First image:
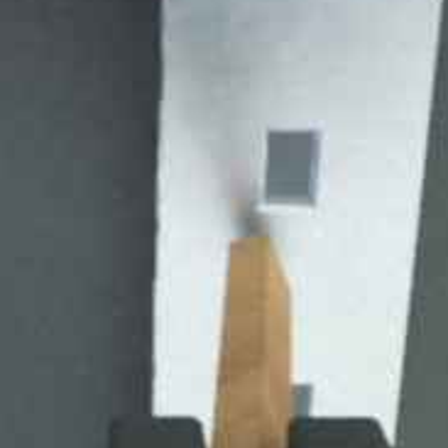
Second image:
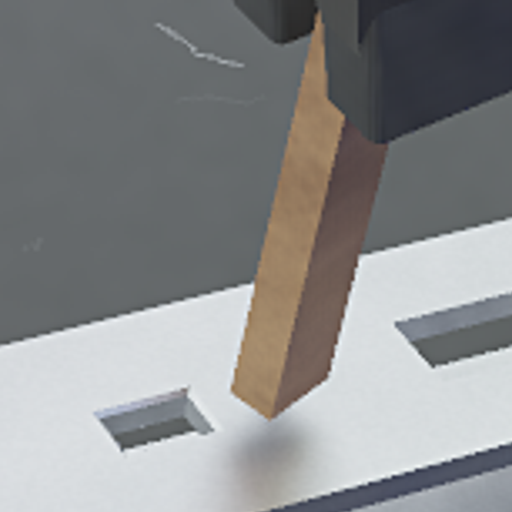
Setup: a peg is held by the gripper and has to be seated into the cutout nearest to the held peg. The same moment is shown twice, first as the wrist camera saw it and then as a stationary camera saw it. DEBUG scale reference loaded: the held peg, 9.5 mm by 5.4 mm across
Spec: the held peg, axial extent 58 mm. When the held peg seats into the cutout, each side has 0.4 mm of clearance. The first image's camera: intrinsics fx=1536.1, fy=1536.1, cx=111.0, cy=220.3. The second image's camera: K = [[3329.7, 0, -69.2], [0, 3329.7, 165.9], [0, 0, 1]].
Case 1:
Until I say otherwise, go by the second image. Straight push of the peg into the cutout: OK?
No. Tilt the peg's tail end 3° left and 4° farther from the camera, pivoting on its tip. Twist it 22° clockwise, as seen from its tail end. Shift the peg 11.7 mm left and 4.0 mm closer to the camera. Then guide it straight in.
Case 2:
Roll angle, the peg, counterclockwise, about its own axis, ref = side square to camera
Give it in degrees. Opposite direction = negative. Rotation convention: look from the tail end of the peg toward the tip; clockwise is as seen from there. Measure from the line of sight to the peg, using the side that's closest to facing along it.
-30
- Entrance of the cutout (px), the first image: x=290, y=170
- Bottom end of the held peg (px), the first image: x=260, y=267
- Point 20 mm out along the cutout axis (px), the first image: x=304, y=243
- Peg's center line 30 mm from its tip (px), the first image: x=254, y=398
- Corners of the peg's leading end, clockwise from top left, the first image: x=228, y=241, x=269, y=229, x=293, y=293, x=252, y=304
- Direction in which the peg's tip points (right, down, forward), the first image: [0.11, -0.45, 0.89]
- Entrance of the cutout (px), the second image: x=158, y=420
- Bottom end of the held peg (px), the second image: x=278, y=387
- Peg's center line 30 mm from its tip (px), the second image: x=333, y=165
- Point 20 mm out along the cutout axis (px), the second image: x=178, y=266
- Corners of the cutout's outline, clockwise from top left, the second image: x=99, y=414, x=188, y=391, x=216, y=427, x=127, y=451
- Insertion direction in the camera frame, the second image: [-0.06, 0.80, 0.59]
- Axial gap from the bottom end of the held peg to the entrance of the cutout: 3.5 mm
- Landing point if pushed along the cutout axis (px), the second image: x=274, y=413
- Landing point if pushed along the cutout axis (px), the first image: x=259, y=254
